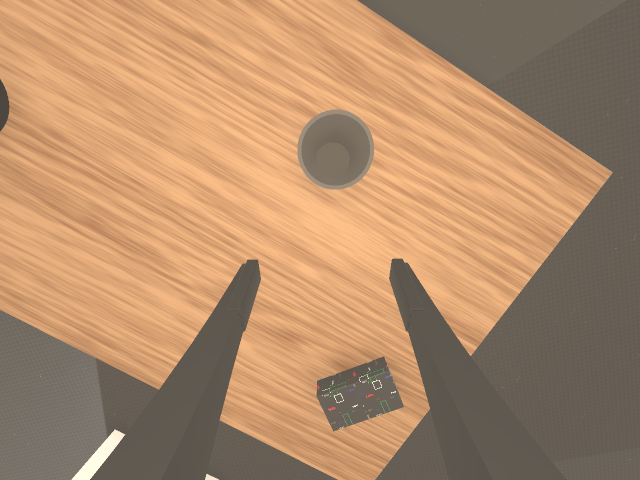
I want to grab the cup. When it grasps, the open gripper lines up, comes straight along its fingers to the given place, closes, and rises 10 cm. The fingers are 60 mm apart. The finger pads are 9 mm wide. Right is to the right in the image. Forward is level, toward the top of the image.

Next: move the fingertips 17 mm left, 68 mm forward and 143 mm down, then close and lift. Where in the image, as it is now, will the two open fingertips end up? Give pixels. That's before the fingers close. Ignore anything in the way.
(273, 154) and (338, 153)

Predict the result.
It's held firmly, and lifts cleanly.

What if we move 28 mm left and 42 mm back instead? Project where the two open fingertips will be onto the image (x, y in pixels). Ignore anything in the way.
(207, 351) and (329, 351)

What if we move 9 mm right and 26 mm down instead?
(287, 256) and (396, 255)
